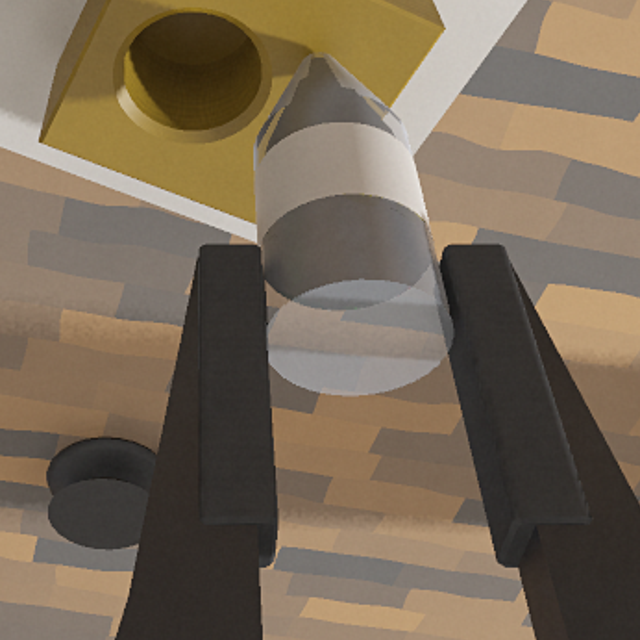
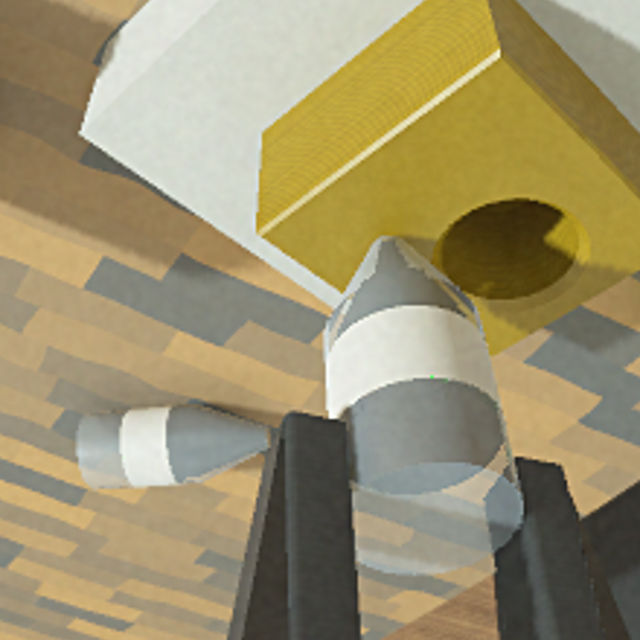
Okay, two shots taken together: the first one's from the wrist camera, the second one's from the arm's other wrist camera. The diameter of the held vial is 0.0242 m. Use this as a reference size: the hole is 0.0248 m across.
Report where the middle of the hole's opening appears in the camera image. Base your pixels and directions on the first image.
[192, 78]
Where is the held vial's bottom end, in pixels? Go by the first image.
[318, 66]
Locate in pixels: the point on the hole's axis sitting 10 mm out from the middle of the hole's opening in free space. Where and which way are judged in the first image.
[192, 110]
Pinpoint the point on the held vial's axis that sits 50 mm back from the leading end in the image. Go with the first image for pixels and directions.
[351, 298]
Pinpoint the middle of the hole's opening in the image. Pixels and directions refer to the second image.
[511, 259]
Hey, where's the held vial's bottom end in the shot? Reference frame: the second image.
[389, 249]
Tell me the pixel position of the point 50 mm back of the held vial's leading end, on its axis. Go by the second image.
[424, 481]
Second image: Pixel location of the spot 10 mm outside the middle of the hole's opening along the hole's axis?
[518, 301]
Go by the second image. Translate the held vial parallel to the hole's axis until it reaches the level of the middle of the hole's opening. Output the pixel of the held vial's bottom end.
[388, 242]
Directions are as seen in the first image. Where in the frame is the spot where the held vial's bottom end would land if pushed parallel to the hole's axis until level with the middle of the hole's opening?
[317, 61]
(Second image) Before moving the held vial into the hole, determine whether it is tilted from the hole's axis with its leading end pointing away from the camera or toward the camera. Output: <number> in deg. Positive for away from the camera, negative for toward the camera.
6
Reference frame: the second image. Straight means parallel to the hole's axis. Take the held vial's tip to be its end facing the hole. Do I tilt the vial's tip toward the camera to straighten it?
Yes.
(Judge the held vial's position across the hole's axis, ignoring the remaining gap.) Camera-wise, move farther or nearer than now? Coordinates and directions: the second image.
Farther
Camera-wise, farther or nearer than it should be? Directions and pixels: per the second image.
Nearer
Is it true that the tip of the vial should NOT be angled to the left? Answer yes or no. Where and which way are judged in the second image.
yes
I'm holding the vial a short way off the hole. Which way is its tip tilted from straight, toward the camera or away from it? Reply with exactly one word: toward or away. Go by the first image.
toward
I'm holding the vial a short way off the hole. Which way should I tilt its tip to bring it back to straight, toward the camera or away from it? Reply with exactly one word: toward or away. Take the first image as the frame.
away
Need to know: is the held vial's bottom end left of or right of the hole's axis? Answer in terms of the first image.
right
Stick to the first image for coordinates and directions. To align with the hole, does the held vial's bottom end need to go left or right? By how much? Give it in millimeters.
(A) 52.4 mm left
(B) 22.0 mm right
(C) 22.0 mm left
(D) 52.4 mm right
C
